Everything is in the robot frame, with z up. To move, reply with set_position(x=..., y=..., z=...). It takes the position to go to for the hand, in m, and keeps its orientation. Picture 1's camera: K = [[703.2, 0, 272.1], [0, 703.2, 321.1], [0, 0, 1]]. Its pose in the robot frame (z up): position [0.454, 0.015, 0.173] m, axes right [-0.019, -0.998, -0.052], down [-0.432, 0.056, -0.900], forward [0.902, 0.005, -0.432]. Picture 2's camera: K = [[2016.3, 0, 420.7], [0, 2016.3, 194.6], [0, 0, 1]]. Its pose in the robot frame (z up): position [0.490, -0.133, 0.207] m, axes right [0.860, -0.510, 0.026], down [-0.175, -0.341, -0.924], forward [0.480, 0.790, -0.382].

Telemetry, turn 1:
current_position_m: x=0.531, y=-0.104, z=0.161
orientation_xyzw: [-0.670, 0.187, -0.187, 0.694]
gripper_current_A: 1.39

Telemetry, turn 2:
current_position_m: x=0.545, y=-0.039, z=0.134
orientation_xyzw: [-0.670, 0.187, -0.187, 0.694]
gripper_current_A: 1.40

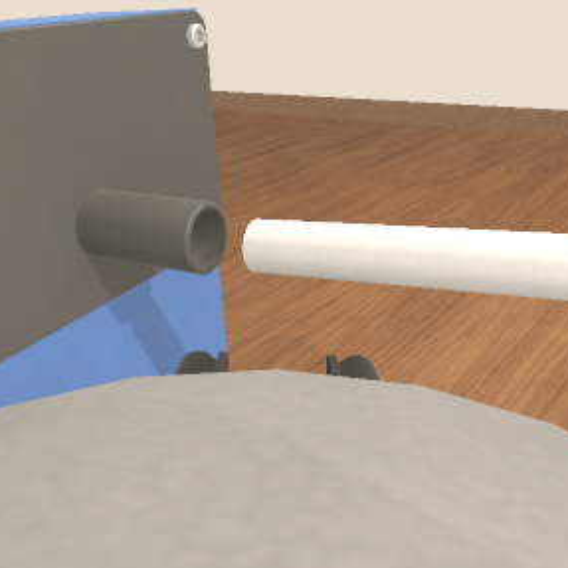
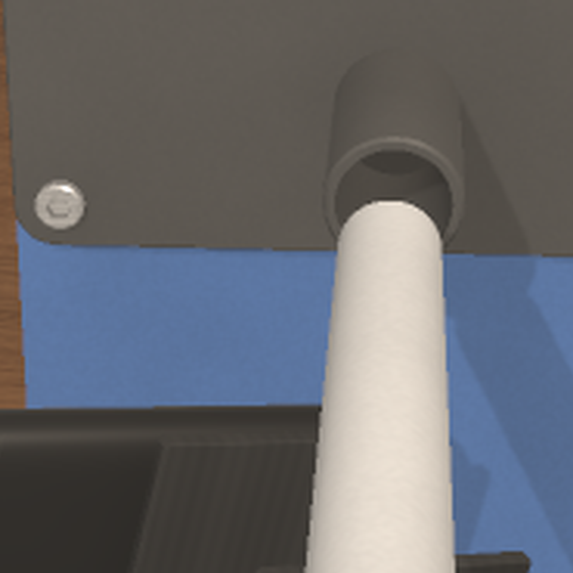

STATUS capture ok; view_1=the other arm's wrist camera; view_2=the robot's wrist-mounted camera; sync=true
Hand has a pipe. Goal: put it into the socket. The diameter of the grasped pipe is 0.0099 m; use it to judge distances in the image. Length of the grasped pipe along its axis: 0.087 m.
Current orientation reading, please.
[-0.670, 0.187, -0.187, 0.694]
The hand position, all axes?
x=0.545, y=-0.039, z=0.134
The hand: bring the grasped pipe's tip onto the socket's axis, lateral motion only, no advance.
set_position(x=0.545, y=-0.039, z=0.134)
